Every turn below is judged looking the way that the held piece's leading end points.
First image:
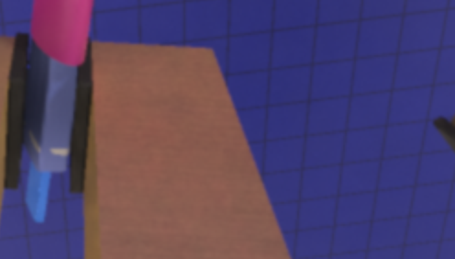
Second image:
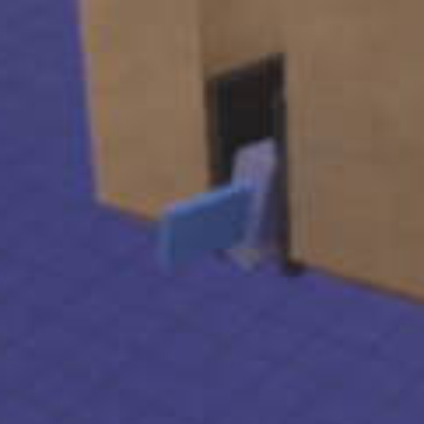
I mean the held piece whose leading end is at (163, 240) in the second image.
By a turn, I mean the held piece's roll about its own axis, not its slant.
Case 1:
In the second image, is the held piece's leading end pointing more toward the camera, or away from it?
Toward

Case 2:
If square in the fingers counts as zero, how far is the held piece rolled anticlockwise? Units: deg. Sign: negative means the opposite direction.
16.4

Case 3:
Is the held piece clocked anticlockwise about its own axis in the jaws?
Yes
